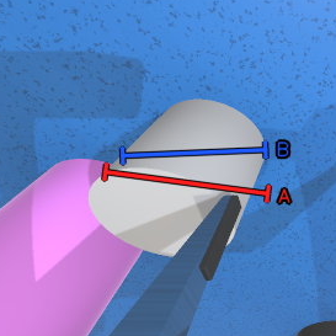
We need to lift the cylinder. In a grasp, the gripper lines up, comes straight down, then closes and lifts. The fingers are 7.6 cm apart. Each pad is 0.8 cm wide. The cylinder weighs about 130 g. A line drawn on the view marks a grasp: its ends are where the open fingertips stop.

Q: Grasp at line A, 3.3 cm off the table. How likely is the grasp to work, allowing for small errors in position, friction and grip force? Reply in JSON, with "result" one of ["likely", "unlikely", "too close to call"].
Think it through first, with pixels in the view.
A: Open fingertips: [105, 171] and [267, 193]
Way in: clear.
The fingers overlap it by 2.0 cm from their tips.
Width at the pads: 5.9 cm
Once gripped, the pads press on it head-on.
Weight: about 130 g
Center of mass: [192, 175], 0.2 cm horizontally from the middle of where it's gripped
The pads can hold that.
Answer: {"result": "likely"}
